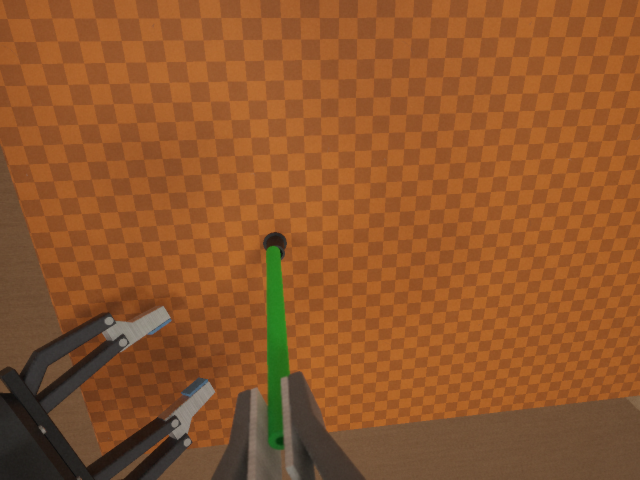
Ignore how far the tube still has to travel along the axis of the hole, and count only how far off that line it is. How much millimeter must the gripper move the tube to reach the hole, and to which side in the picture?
1.5 mm to the right
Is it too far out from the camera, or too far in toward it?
Too far in toward the camera, 6.6 mm.
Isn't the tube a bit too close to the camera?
Yes
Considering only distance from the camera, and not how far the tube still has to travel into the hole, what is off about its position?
It is too close to the camera
